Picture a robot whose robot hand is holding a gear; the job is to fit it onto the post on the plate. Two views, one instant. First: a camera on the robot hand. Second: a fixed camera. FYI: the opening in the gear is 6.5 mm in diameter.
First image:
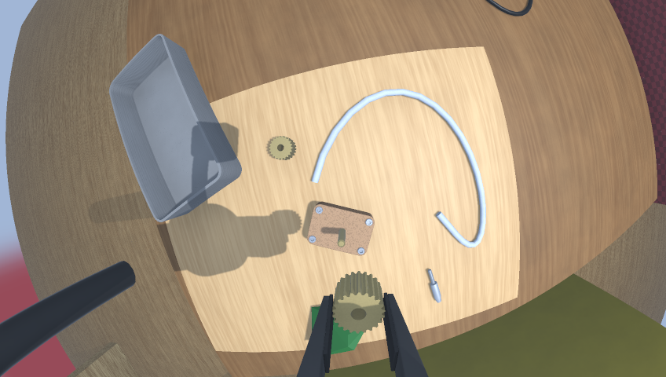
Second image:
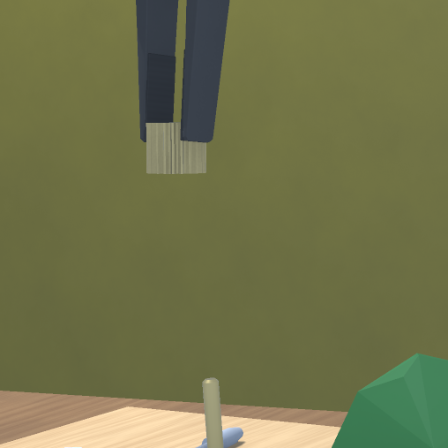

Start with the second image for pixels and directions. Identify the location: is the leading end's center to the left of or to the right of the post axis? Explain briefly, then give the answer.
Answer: Leading end at (176, 172), post at (210, 378)
Gap along the axis ≈ 77.6 mm
Pushed straight on, it lands at (192, 376)
Its miss has a component of 17.2 px to the left
Scale that way ≈ 2.67 px/mm
Offset = 17.2 / 2.67 = 6.4 mm
Answer: Left

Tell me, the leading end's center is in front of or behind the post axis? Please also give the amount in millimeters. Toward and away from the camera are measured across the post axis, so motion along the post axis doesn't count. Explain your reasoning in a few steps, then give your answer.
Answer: The second image: leading end at (176, 172), post at (210, 378)
The first image: leading end at (358, 290), post at (341, 243)
Let g be the gap along the axis, d the offset away from the second image's camera, and s the offset to the right in the second image
s ≈ -6.4 mm
In the second image it looks 77.8 mm out along the axis: 0.98 g + 0.18 d = 77.8
In the first image it looks 10.3 mm across the axis (right is positive): 0.87 d - 0.49 s = 10.3
Solving: g = 77.9 mm, d = 8.2 mm
Answer: Behind, 8.2 mm

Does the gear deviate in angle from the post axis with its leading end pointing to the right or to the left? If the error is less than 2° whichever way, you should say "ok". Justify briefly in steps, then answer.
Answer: Leading end at (176, 172)
10 mm back along its center line: (176, 146)
If it were straight, that would be at (174, 146)
The difference has a component of 1.9 px to the right
At about 2.68 px/mm, that's 1.9 / 2.68 = 0.7 mm
Its tail end leans asin(0.7 / 10) = 4° that way, so its leading end points to the left
Answer: Left
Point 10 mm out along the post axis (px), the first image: (340, 248)
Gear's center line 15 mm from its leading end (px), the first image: (358, 308)
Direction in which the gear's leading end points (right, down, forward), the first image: [0.10, -0.17, 0.98]
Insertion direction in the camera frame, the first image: [0.07, -0.11, 0.99]
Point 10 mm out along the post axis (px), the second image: (208, 352)
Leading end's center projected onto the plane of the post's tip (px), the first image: (354, 243)

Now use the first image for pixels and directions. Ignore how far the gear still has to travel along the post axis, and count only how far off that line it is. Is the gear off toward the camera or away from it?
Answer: toward

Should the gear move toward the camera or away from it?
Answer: away
